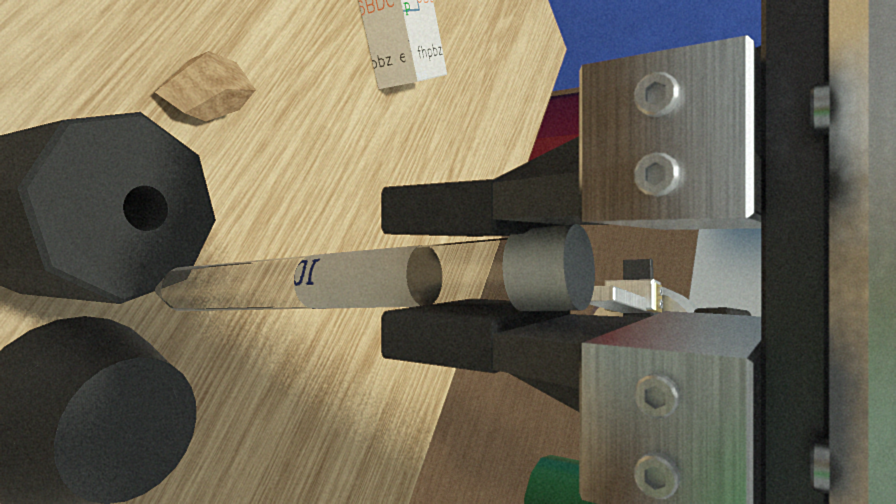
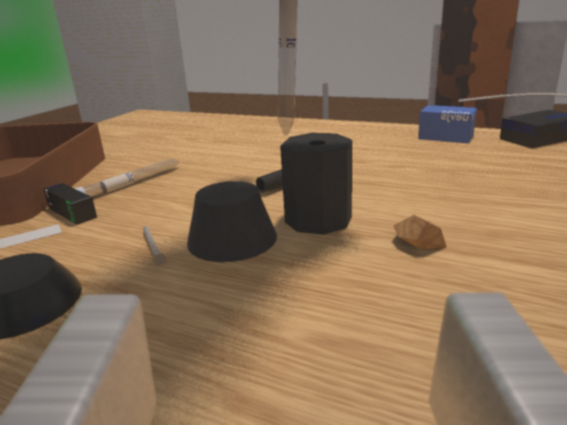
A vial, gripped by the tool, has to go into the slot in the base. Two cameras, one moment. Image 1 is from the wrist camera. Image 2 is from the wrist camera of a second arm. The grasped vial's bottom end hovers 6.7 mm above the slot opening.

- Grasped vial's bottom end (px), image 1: [159, 290]
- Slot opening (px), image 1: [146, 208]
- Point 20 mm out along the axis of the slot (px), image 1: [195, 205]
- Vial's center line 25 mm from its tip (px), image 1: [226, 286]
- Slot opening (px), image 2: [317, 142]
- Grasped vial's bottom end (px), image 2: [285, 135]
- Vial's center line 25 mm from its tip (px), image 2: [286, 94]
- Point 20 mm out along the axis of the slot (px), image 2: [316, 110]
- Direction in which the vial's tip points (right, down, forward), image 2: [-0.02, 0.91, 0.41]
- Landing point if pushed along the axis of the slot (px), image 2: [286, 145]
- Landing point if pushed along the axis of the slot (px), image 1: [144, 289]
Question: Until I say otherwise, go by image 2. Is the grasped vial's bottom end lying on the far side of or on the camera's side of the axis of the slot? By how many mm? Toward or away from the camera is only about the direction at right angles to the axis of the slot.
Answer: 3.6 mm to the camera's side
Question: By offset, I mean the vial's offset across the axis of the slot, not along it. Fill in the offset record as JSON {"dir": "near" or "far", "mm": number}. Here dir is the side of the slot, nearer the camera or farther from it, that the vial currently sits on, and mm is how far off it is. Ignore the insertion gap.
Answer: {"dir": "near", "mm": 3.6}
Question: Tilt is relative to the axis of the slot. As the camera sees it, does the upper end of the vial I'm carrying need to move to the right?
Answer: No
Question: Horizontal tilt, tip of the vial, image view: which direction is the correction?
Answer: Right
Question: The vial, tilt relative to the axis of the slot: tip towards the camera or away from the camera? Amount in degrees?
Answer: 1° towards
